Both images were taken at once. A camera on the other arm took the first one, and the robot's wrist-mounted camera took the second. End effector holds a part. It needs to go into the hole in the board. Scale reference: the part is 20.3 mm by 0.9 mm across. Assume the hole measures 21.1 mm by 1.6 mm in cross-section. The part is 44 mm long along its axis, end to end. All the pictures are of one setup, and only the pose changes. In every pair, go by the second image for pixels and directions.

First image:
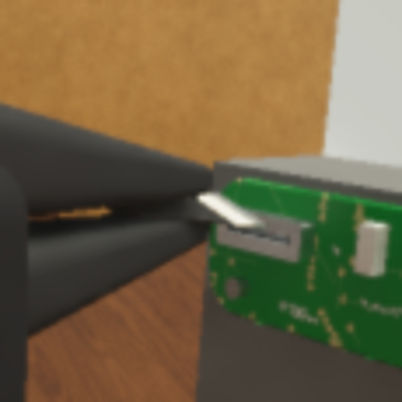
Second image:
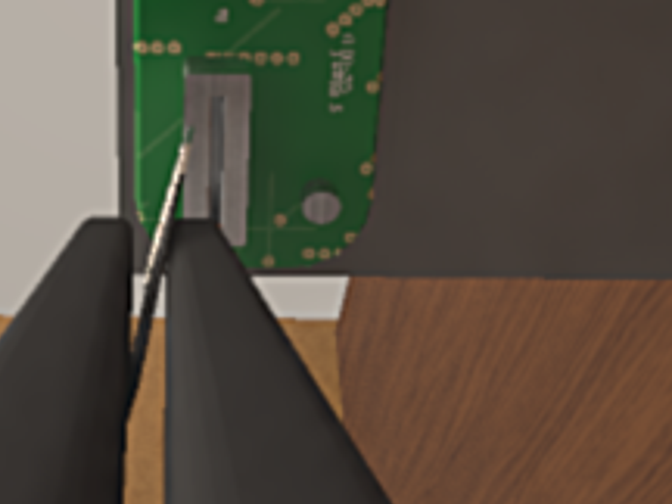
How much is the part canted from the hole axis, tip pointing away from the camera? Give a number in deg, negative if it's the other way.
-4

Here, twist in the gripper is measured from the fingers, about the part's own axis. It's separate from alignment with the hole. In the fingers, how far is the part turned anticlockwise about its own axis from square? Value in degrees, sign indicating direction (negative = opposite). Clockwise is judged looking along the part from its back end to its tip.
-13

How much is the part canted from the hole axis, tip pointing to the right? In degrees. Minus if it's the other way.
8

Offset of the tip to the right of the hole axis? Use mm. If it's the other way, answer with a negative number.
-5.8

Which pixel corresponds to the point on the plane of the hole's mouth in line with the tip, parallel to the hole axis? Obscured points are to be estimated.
(174, 159)

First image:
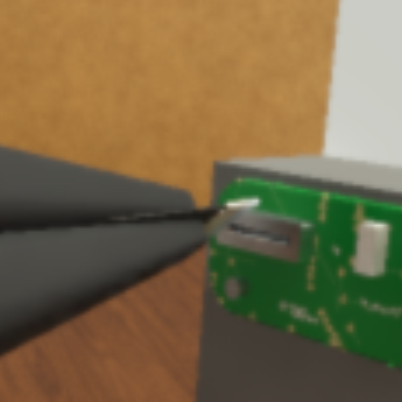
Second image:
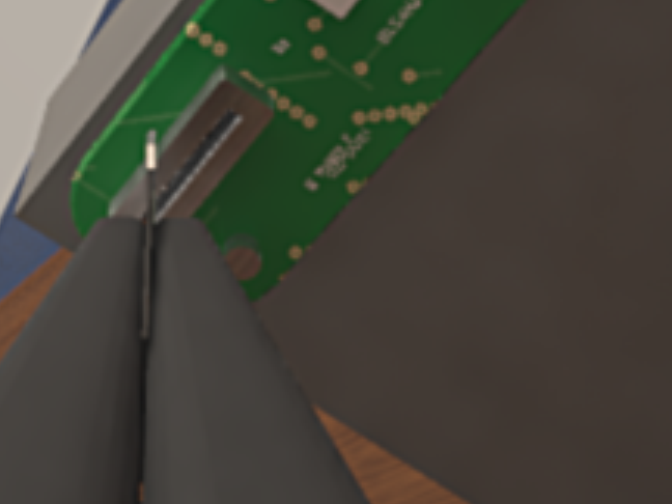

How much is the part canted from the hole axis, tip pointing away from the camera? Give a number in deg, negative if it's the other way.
0

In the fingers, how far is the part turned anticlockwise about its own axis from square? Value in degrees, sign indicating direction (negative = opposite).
0

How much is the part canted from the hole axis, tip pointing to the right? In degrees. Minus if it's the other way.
-2

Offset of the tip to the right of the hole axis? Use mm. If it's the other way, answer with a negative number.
-4.8

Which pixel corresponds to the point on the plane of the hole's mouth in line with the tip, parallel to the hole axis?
(153, 182)

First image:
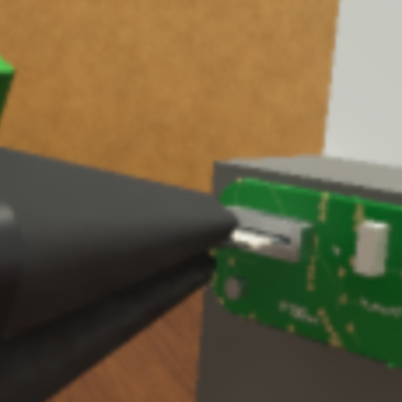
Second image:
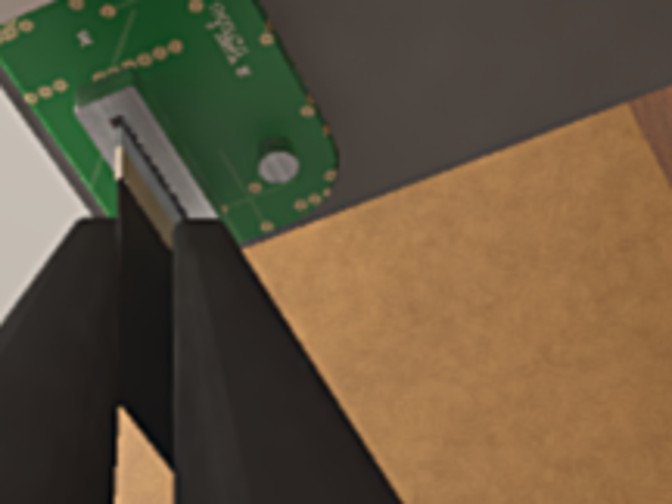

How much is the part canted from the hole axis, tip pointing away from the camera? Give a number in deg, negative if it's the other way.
0

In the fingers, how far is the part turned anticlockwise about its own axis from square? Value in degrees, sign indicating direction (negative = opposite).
27

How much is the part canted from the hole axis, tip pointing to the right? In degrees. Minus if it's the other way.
0

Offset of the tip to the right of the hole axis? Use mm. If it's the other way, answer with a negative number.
0.1

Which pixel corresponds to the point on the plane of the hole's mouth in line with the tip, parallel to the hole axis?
(152, 173)

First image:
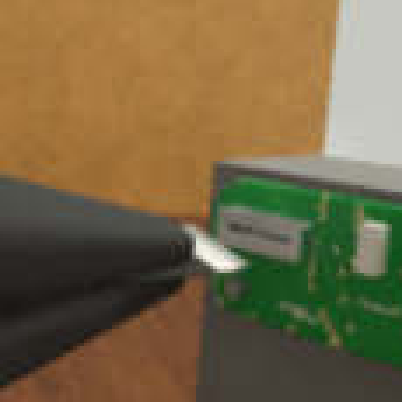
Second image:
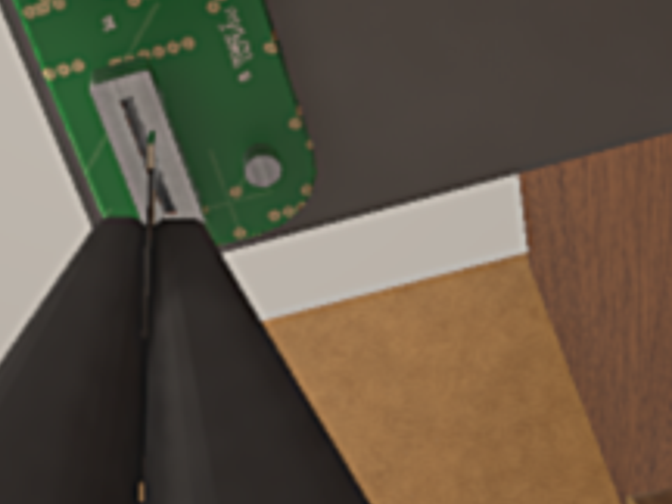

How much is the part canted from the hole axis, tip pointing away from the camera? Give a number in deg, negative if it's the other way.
4

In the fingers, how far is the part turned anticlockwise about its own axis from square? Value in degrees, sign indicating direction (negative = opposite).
0

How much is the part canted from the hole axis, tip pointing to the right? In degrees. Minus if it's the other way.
1

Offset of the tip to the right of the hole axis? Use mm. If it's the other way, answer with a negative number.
0.4

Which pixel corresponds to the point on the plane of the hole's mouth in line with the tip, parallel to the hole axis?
(151, 139)

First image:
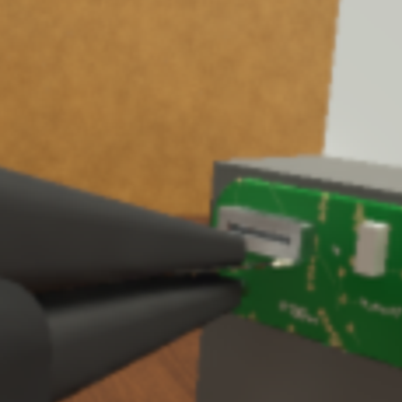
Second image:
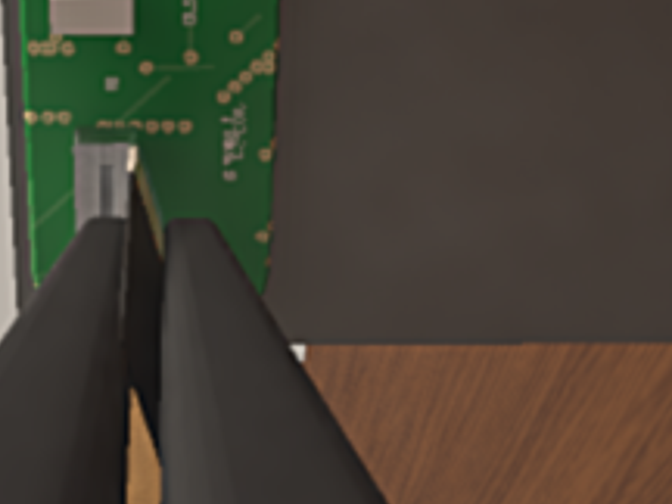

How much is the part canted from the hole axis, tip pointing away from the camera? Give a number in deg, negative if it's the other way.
2

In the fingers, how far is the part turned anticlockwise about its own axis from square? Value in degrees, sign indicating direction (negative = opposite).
15

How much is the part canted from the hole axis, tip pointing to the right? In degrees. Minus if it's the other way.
2

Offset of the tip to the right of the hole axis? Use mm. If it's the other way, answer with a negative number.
6.2

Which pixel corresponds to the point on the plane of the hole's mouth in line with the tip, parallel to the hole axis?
(153, 194)

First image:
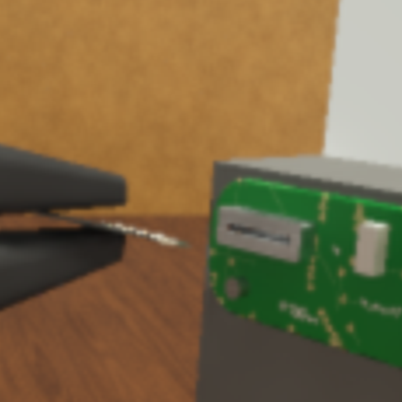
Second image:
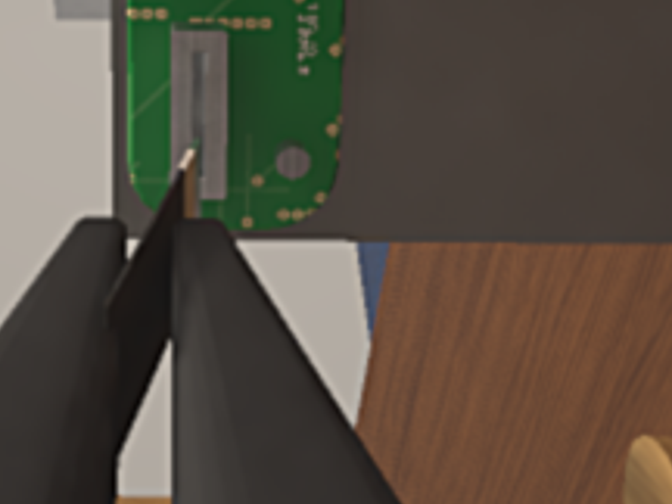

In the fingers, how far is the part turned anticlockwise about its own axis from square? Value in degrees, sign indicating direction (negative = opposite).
0

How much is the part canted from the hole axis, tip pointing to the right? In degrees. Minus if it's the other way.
13

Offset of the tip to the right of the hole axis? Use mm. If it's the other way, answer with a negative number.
-0.8

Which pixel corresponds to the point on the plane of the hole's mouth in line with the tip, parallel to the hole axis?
(193, 126)
